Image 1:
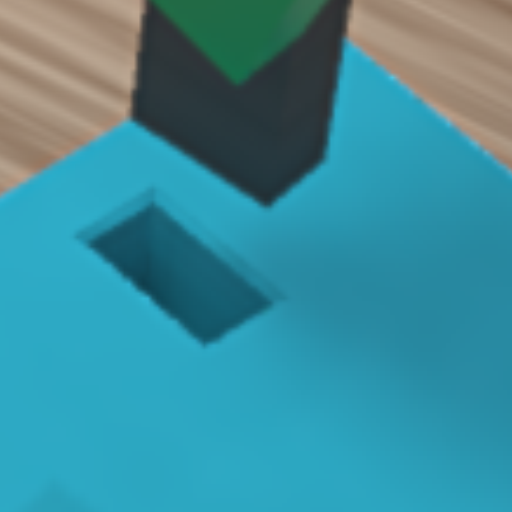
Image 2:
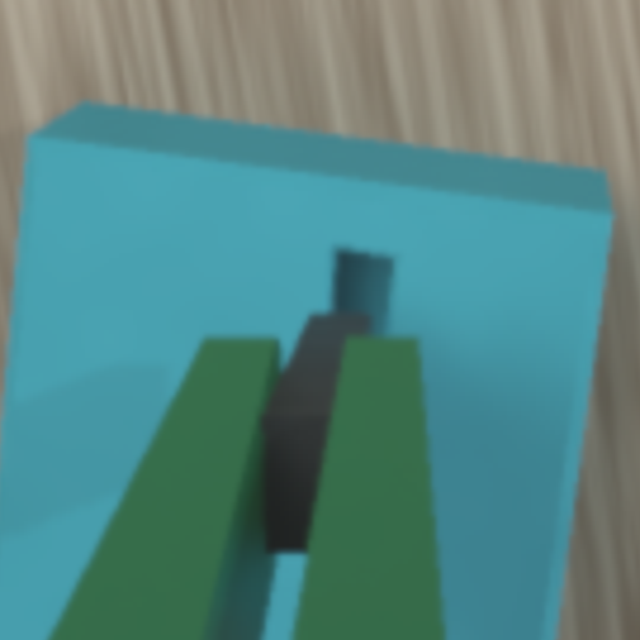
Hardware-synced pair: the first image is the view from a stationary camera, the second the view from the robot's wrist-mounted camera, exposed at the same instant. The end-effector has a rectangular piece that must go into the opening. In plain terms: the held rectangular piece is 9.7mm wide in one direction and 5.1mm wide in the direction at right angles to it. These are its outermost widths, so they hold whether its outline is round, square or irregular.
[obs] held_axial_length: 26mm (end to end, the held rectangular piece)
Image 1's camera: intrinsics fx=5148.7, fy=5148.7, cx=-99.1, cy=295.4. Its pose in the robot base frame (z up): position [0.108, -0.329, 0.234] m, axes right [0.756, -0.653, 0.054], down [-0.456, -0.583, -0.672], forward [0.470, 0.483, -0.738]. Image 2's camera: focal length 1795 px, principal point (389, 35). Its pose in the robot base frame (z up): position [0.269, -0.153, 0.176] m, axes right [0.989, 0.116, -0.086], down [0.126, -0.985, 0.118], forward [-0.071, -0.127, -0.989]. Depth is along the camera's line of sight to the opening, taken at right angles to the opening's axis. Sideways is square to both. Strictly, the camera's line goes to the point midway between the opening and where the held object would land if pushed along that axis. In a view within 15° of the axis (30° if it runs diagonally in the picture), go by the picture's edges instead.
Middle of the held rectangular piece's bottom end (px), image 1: (226, 139)
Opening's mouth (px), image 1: (180, 266)
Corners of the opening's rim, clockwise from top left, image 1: (86, 236), (154, 195), (274, 296), (206, 340)
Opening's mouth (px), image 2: (357, 309)
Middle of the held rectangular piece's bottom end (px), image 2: (341, 371)
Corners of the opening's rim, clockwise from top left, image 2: (334, 251), (393, 259), (380, 368), (321, 359)
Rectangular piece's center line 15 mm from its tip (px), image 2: (319, 433)
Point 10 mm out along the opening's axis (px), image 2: (345, 342)
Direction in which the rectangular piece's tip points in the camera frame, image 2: [0.09, -0.12, 0.99]
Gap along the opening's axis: 11.8 mm
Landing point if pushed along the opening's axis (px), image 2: (356, 331)
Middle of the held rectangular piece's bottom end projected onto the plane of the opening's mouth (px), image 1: (205, 285)

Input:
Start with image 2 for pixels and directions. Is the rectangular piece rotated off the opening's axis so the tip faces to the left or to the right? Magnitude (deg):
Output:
0.0°

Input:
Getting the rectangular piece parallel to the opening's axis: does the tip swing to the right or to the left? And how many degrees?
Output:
0.0°

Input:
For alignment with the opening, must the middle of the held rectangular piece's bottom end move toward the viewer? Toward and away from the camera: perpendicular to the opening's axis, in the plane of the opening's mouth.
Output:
Yes

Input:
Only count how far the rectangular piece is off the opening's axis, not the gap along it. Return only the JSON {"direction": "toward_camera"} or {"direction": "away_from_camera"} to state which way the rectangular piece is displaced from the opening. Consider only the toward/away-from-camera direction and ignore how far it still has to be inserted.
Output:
{"direction": "away_from_camera"}

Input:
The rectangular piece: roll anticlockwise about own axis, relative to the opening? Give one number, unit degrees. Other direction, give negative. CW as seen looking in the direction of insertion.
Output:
+7.6

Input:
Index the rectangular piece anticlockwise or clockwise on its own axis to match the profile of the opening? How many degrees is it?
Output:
Clockwise, 7.6°

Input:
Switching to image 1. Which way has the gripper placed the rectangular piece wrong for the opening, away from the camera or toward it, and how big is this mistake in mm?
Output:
Toward the camera, 1.2 mm.
